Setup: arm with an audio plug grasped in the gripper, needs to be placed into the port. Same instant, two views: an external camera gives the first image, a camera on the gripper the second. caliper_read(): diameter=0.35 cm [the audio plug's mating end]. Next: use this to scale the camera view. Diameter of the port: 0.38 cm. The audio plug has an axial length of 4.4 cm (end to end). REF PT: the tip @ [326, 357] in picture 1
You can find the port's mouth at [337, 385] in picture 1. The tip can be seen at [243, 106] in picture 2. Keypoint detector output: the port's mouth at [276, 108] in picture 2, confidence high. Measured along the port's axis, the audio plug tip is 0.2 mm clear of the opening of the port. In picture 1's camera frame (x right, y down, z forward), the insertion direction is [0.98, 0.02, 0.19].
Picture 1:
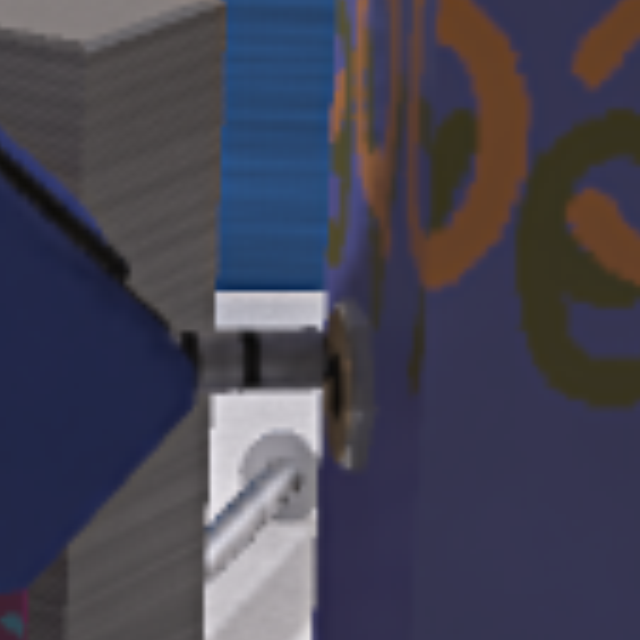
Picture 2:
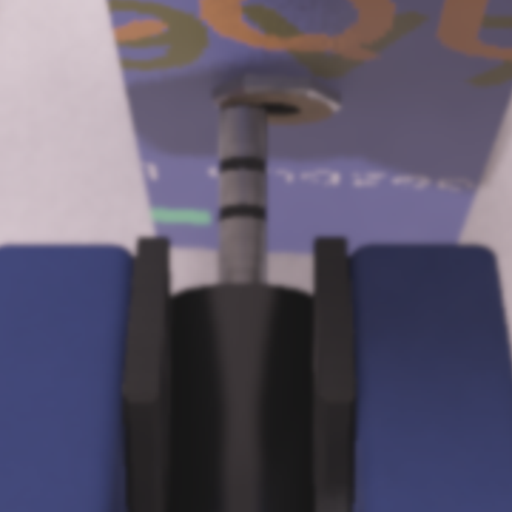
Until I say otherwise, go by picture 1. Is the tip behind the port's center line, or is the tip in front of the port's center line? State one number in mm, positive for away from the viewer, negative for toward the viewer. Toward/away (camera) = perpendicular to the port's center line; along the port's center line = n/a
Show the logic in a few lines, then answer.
Picture 1: tip at [326, 357], port at [337, 385]
Picture 2: tip at [243, 106], port at [276, 108]
Let g be the gap along the axis, d the offset away from picture 1's camera, and s the offset downward in picture 1
s ≈ -1.5 mm
In picture 1 it looks 0.6 mm out along the axis: 0.98 g + 0.18 d = 0.6
In picture 2 it looks -2.4 mm across the axis (right is positive): -0.95 d + 0.3 s = -2.4
Solving: g = 0.2 mm, d = 2.1 mm
Answer: +2.1

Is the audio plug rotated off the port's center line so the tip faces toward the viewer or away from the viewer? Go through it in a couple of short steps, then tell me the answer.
If it were straight, the audio plug would be seen about 80° from end-on
It's seen about 77° from end-on
Its tail end leans 80 - 77 = 3° toward the viewer, so its tip points away from the viewer
Answer: Away
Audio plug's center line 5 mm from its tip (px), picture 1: [240, 360]
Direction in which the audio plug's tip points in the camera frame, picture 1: [0.97, 0.01, 0.24]
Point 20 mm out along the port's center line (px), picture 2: [263, 382]
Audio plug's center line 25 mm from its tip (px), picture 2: [241, 455]
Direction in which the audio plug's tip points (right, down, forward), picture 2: [0.00, -0.93, 0.38]
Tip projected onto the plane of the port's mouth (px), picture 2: [243, 104]
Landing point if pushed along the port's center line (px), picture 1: [330, 357]

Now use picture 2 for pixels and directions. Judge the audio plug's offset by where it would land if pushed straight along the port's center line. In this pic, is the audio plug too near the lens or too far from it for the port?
Too near
